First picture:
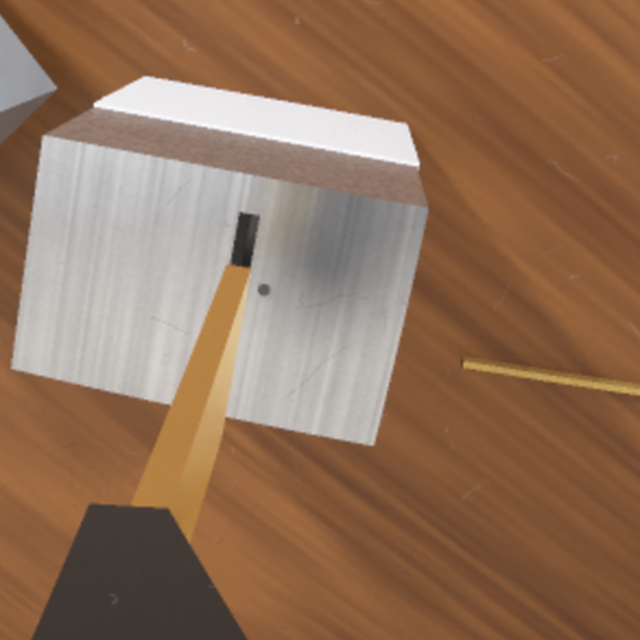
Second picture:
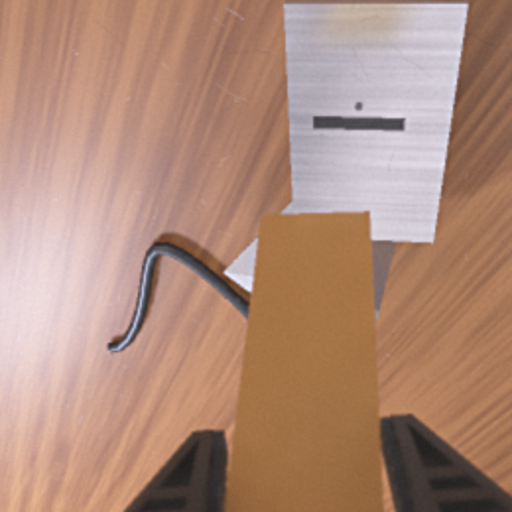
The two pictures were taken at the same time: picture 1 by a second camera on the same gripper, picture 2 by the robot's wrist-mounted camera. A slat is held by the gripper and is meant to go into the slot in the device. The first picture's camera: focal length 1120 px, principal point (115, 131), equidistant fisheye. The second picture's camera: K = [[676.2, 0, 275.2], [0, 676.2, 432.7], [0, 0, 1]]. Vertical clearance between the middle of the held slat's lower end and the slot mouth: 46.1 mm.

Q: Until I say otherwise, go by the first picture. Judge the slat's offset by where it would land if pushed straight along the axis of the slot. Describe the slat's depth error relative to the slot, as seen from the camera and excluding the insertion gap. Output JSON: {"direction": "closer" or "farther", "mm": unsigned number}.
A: {"direction": "closer", "mm": 5.5}
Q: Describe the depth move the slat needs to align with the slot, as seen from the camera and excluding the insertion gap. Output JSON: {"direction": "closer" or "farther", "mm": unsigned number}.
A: {"direction": "farther", "mm": 5.5}
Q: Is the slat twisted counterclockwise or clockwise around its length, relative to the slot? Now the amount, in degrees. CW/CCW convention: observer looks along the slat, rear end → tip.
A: 0.9 degrees counterclockwise
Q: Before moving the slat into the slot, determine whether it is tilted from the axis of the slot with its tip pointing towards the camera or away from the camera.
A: towards
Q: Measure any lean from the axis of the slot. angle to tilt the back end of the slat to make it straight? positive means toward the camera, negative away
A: +6.0°
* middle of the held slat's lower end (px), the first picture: (224, 353)
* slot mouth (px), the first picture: (236, 284)
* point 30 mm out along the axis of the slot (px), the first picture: (212, 345)
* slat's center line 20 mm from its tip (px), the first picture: (197, 435)
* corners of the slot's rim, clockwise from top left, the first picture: (239, 211), (260, 215), (233, 353), (213, 349)
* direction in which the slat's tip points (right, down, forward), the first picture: [0.23, -0.25, 0.94]
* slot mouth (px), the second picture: (358, 123)
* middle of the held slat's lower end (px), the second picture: (315, 218)
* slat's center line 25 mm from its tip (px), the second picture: (312, 294)
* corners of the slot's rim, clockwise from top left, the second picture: (312, 116), (405, 118), (404, 131), (312, 128)
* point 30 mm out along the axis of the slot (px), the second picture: (346, 188)
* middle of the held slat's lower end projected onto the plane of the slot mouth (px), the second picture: (338, 112)
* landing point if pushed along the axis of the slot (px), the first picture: (258, 257)
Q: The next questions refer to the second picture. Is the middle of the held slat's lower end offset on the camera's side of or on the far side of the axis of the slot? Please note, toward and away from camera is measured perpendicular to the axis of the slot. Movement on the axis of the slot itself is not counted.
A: camera's side
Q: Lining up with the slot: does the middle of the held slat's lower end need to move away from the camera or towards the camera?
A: away
